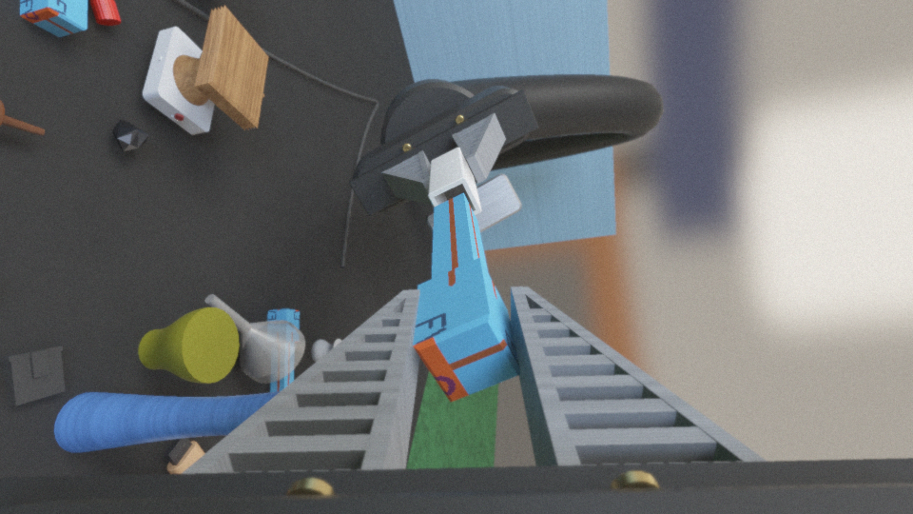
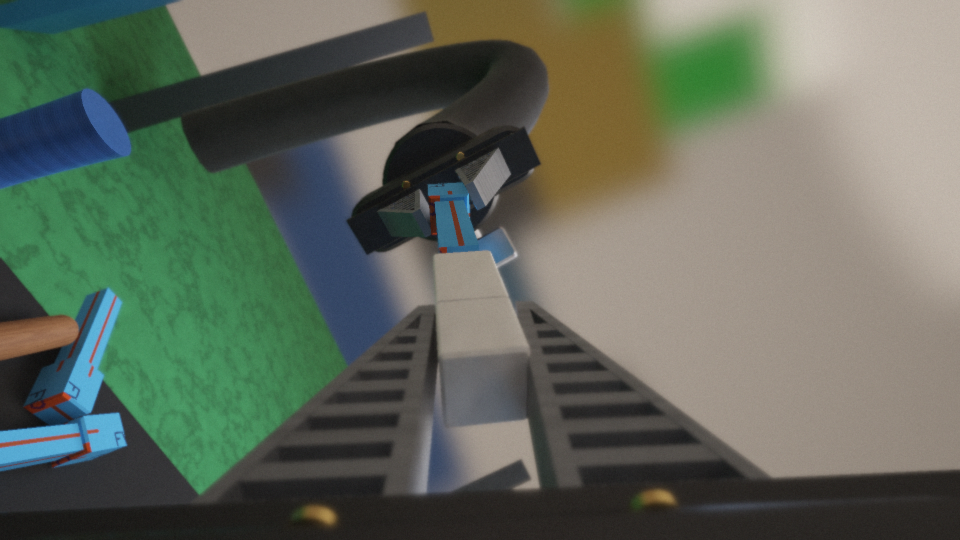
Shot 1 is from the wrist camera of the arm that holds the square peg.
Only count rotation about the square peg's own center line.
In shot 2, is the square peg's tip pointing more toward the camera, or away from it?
Toward

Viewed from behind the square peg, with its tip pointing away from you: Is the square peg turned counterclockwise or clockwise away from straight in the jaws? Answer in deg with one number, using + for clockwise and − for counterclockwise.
-24

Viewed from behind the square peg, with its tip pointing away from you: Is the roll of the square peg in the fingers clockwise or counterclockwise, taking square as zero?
Counterclockwise
